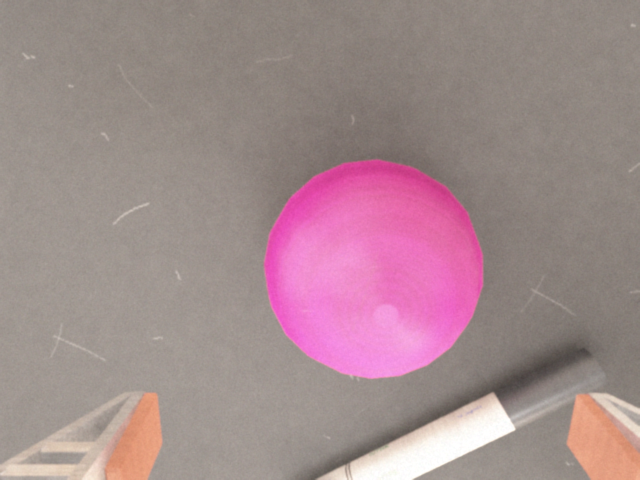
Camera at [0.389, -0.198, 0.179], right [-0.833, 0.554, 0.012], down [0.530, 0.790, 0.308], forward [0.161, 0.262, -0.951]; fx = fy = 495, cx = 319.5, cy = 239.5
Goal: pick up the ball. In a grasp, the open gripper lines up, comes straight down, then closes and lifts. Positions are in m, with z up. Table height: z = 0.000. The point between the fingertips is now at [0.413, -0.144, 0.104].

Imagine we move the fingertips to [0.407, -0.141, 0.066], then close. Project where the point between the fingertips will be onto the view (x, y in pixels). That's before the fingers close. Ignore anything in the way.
[377, 317]

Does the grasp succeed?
No

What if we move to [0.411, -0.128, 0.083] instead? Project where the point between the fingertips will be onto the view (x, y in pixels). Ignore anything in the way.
[401, 401]

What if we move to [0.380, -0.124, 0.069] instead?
[510, 318]
